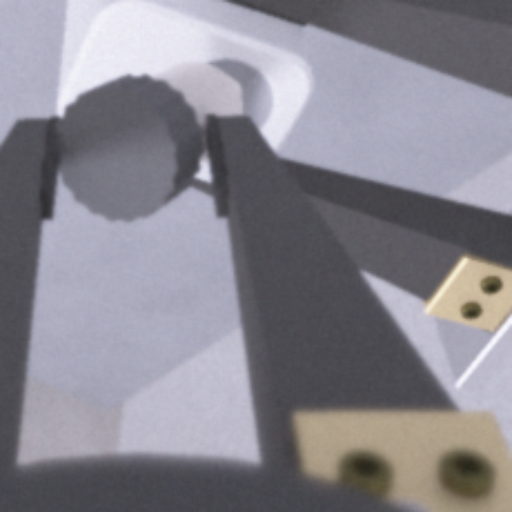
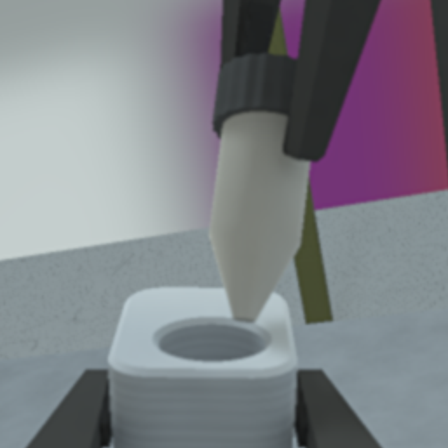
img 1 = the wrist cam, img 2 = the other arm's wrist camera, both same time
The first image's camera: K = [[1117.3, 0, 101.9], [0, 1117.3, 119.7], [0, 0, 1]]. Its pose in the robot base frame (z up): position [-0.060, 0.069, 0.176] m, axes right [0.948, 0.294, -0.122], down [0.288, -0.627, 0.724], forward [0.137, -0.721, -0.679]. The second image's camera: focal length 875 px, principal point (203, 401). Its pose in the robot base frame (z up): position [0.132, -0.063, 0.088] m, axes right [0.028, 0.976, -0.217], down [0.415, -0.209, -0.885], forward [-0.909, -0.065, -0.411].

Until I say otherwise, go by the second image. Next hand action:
Tilt the gripped part's tail end 6° left and 33° towards the camera, pivoting on its tip. Shift the gripped part 5.6 mm left and 1.2 mm towards the camera. Then slide it straight in.
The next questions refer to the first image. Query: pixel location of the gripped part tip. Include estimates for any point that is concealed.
(230, 90)
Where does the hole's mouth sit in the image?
(222, 107)
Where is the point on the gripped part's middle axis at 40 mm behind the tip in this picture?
(126, 148)
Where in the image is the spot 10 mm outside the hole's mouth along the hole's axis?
(225, 139)
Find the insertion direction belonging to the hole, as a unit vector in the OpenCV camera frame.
[0.03, -0.58, 0.81]
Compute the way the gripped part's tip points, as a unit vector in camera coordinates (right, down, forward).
[0.48, -0.23, 0.85]
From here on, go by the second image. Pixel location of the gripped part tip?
(244, 320)
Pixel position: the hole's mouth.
(212, 337)
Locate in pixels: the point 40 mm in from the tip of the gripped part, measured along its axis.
(271, 102)
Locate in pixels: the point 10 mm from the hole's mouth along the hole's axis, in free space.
(212, 283)
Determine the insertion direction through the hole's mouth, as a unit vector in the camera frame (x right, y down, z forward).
[0.00, 0.90, 0.44]
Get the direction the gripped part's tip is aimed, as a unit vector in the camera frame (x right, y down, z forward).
[-0.13, 0.99, -0.11]
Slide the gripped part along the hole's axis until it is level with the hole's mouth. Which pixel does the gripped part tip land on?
(244, 335)
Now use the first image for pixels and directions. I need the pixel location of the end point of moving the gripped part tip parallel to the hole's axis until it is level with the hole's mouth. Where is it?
(229, 81)
